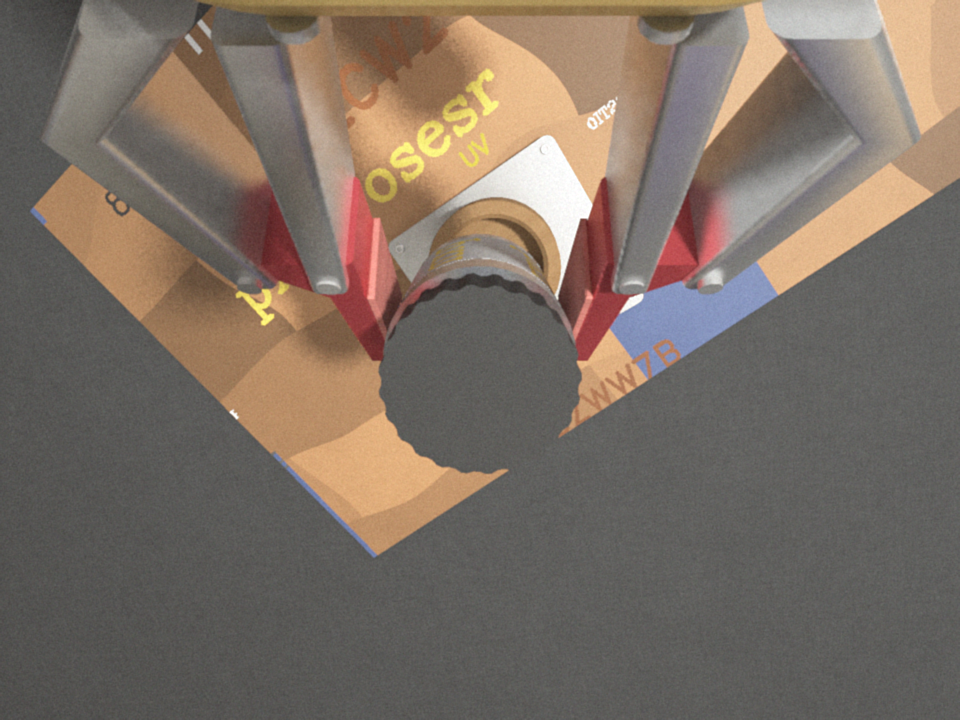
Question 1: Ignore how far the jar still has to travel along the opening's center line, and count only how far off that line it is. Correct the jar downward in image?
Yes

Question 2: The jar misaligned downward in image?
No

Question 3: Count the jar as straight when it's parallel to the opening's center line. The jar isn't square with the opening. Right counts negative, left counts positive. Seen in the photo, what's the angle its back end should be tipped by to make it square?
4°

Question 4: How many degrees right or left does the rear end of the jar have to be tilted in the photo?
4° left.

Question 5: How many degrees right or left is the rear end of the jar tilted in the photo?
4° right.
